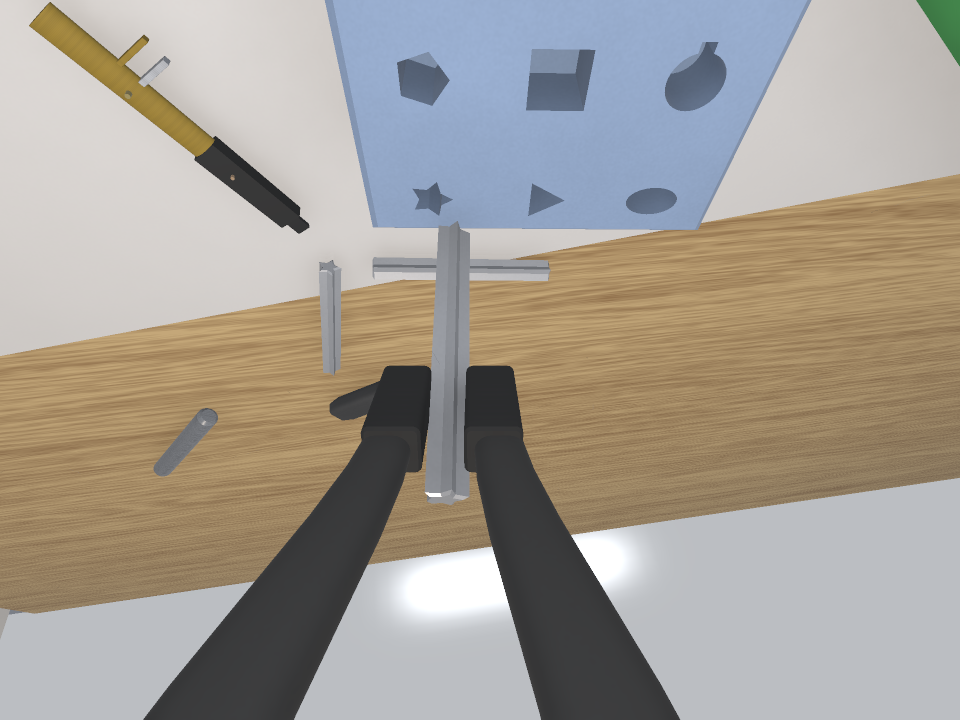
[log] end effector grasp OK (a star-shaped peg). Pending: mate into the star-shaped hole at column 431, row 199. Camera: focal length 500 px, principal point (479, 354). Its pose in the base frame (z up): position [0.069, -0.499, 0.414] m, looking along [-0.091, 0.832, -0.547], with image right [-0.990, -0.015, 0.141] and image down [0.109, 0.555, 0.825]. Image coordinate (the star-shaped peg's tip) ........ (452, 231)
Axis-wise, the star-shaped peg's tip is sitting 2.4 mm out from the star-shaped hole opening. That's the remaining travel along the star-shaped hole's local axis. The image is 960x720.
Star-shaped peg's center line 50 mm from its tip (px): (447, 411)
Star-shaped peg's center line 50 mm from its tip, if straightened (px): (446, 411)
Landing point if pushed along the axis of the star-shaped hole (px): (453, 224)

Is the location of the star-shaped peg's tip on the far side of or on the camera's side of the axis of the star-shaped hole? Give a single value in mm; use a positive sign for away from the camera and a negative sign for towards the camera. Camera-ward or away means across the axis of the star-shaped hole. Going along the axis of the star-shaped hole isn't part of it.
7

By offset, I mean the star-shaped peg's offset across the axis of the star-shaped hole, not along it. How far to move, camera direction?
7 mm toward the camera.

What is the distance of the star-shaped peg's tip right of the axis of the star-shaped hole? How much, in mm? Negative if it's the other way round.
6

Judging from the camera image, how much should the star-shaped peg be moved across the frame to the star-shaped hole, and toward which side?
6 mm toward the left

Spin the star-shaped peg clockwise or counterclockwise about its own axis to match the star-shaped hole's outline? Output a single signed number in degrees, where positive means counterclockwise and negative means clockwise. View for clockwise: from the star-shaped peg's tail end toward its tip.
0

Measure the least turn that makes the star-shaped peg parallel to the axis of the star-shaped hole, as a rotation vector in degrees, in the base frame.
[0, 0, 0]

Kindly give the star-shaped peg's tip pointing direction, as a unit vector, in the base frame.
[-0.13, 0.00, -0.99]

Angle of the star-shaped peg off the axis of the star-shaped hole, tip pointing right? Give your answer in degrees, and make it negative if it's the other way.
0

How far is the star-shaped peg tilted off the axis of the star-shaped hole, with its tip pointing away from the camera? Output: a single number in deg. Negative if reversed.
0

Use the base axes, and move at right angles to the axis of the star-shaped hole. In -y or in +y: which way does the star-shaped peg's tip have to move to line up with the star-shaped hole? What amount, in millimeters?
-y, 8 mm

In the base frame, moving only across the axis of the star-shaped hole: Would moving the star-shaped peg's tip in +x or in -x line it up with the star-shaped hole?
+x
